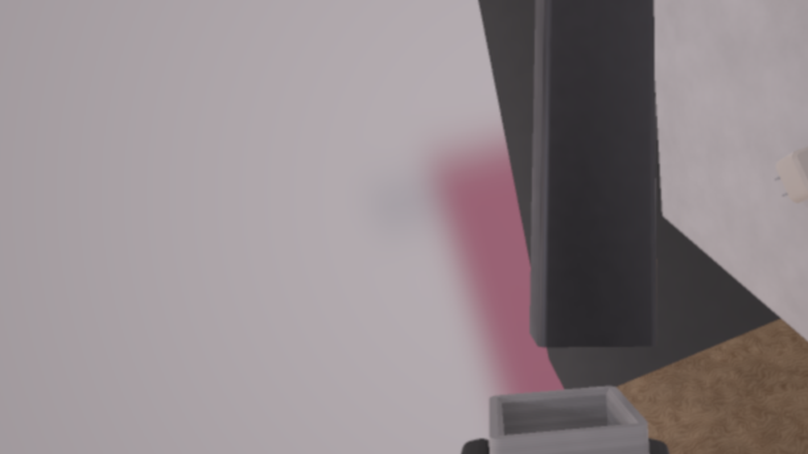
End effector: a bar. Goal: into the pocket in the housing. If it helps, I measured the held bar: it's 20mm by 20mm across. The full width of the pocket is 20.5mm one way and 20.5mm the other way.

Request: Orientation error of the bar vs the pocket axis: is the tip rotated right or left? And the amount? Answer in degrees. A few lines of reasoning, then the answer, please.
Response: Tip at (588, 338)
50 mm back along its center line: (590, 69)
If it were straight, that would be at (575, 67)
The difference has a component of 14.7 px right
At about 5.29 px/mm, that's 14.7 / 5.29 = 2.8 mm
Its back end leans asin(2.8 / 50) = 3° that way, so its tip points left
So: left, 3 degrees
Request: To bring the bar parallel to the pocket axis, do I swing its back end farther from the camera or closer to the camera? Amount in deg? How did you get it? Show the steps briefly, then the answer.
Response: Tip at (588, 338)
50 mm back along its center line: (590, 69)
If it were straight, that would be at (575, 67)
The difference has a component of 2.8 px farther from the camera
At about 1.64 px/mm, that's 2.8 / 1.64 = 1.7 mm
Its back end leans asin(1.7 / 50) = 2° that way, so its tip points closer to the camera
So: closer, 2 degrees
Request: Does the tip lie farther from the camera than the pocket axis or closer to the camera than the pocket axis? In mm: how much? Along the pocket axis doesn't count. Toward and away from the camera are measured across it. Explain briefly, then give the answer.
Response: Tip at (588, 338), pocket at (561, 408)
Gap along the axis ≈ 11.9 mm
Pushed straight in, it lands at (591, 406)
Its miss has a component of 0.9 px farther from the camera
Scale that way ≈ 1.67 px/mm
Offset = 0.9 / 1.67 = 0.5 mm
So: farther, 0.5 mm
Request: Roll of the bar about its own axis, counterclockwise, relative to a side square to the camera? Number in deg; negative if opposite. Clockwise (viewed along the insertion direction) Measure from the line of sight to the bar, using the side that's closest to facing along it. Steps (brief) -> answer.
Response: Across its tip, its midline runs from (533, 338) to (642, 338)
Square to the camera, that would run from (533, 337) to (644, 339)
So it's rolled about 11° counterclockwise
So: 11
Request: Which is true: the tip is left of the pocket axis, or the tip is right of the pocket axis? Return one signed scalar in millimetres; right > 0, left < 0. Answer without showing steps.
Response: 5.5
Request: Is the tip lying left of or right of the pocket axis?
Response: right
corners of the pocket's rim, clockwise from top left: (501, 398), (605, 389), (632, 421), (504, 433)
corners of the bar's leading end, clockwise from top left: (528, 331), (628, 331), (659, 346), (538, 347)
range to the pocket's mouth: 10.6 cm
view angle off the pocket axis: 74 degrees
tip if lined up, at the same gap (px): (558, 340)
